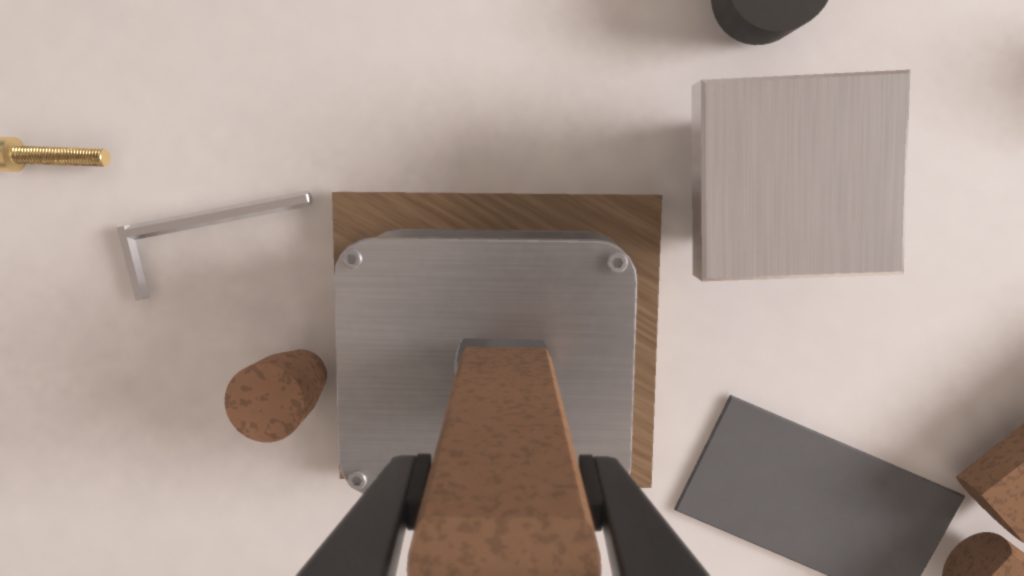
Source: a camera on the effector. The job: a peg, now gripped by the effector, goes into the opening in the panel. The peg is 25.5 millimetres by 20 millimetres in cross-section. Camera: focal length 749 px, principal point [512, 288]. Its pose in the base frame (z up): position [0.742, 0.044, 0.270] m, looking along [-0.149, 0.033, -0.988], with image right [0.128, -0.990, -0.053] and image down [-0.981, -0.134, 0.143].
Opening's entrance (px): [502, 367]
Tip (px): [505, 374]
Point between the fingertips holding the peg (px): [504, 466]
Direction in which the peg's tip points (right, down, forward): [-0.01, -0.14, 0.99]
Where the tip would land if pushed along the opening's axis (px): [506, 368]
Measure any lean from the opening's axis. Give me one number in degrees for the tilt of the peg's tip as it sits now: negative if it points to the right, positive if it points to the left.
+3°
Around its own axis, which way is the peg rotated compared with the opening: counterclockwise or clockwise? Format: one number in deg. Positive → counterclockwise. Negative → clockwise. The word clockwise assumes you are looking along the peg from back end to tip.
0
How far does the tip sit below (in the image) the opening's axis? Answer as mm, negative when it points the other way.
0
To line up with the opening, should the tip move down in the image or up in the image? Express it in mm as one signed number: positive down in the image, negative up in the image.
0
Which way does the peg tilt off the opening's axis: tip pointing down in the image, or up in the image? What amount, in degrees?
0°
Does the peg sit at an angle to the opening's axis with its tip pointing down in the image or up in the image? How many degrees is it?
0°
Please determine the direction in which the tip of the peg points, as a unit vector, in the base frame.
[-0.01, 0.06, -1.00]
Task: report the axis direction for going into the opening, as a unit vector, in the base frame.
[0.00, 0.00, -1.00]
